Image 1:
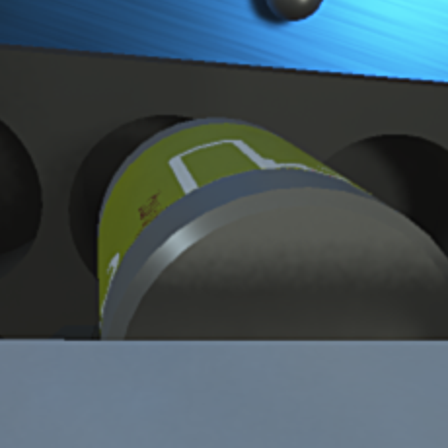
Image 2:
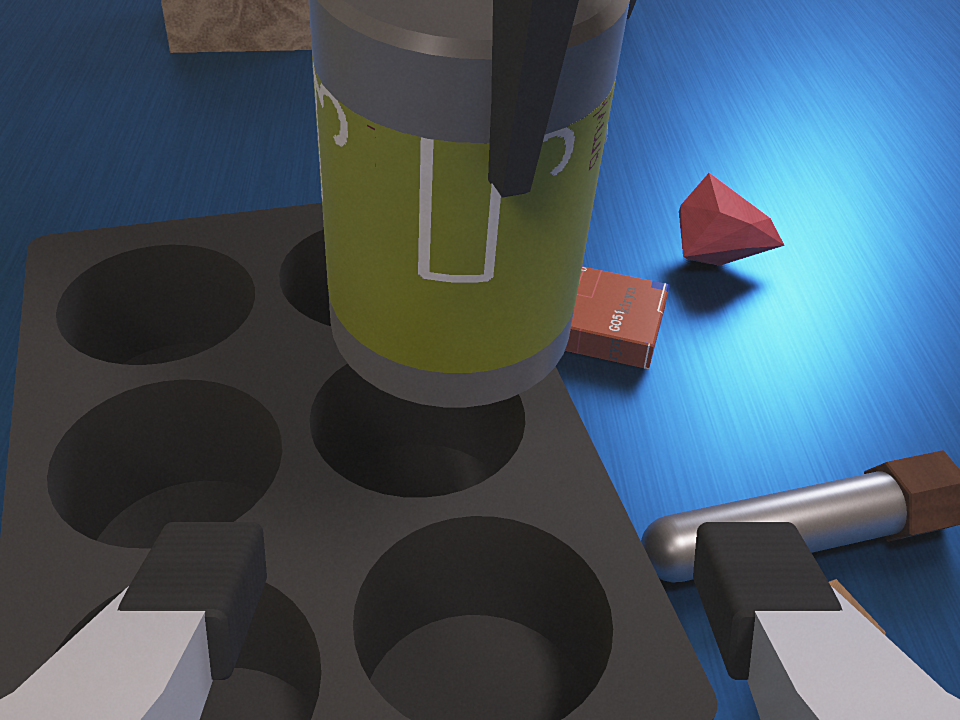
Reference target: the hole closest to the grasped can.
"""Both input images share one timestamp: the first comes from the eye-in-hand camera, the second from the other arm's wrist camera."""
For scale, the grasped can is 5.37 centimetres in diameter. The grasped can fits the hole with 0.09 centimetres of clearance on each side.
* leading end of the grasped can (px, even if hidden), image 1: [211, 233]
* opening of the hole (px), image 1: [166, 215]
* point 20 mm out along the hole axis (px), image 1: [165, 232]
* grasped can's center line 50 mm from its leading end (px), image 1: [250, 301]
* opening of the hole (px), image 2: [418, 415]
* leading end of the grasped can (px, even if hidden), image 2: [450, 322]
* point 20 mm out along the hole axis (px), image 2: [417, 357]
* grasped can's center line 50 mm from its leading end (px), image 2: [461, 136]
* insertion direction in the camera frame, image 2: [-0.04, 0.74, 0.67]
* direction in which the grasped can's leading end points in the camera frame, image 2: [-0.06, 0.68, 0.73]
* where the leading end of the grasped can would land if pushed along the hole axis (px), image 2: [447, 441]
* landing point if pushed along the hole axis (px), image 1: [206, 200]
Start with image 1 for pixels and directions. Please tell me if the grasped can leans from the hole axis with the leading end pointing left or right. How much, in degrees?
left, 6°
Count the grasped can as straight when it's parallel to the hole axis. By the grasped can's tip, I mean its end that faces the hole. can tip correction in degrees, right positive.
6
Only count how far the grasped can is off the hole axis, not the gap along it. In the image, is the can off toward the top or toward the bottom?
Top
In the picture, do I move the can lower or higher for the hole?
Move it lower in the picture.
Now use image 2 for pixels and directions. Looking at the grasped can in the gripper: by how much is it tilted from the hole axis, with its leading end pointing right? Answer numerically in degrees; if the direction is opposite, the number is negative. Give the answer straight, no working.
-1
